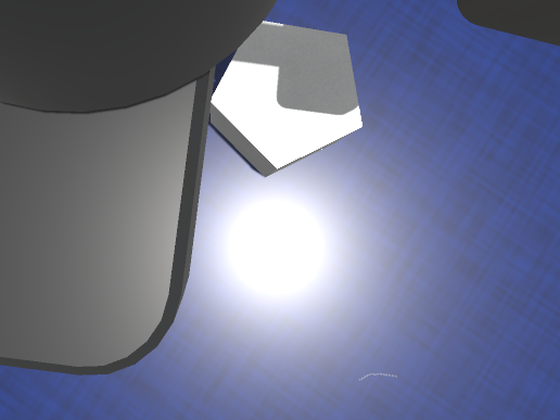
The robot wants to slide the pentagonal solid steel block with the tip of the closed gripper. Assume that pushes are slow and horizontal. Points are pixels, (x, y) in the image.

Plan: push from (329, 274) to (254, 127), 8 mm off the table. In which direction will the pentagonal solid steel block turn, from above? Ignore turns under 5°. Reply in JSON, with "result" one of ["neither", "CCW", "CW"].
{"result": "CW"}
